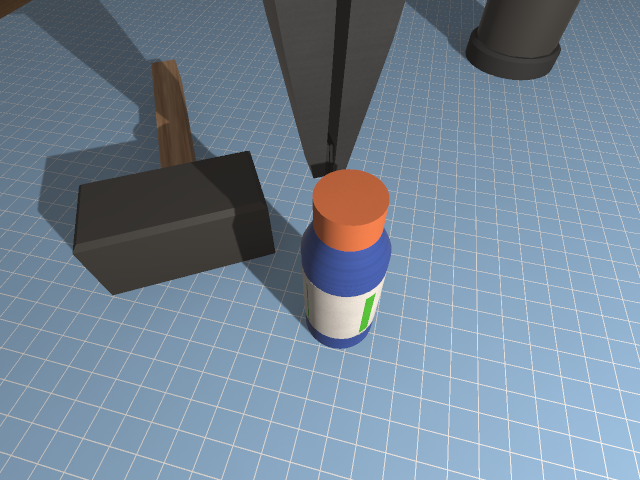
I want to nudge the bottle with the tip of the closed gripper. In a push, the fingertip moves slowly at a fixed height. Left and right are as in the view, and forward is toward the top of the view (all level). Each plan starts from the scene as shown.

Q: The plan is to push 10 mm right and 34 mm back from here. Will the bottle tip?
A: Yes

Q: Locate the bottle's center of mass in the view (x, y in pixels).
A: (342, 276)

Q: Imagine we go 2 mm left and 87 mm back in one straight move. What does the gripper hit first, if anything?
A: The bottle

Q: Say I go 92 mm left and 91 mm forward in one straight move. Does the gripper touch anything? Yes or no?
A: No

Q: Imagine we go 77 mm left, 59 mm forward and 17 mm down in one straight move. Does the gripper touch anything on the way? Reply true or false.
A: false
